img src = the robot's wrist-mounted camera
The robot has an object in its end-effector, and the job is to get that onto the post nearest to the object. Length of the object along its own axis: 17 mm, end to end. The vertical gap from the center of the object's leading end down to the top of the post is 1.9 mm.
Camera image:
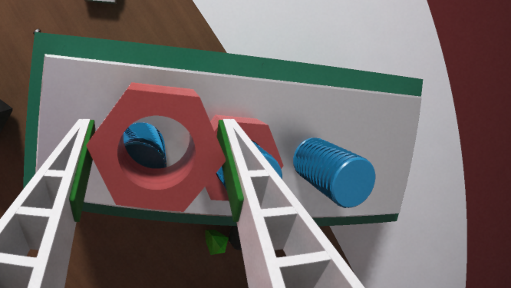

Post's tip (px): (136, 171)
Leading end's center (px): (156, 137)
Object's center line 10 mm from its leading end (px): (156, 146)
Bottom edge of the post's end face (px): (136, 198)
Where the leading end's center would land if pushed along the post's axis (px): (156, 136)
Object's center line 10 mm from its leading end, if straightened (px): (156, 144)

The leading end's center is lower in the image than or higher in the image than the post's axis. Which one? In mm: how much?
Higher, 11.6 mm

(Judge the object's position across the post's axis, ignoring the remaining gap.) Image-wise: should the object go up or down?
Down

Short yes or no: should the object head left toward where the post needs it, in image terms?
Yes
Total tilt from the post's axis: 3 degrees
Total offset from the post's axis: 13.2 mm
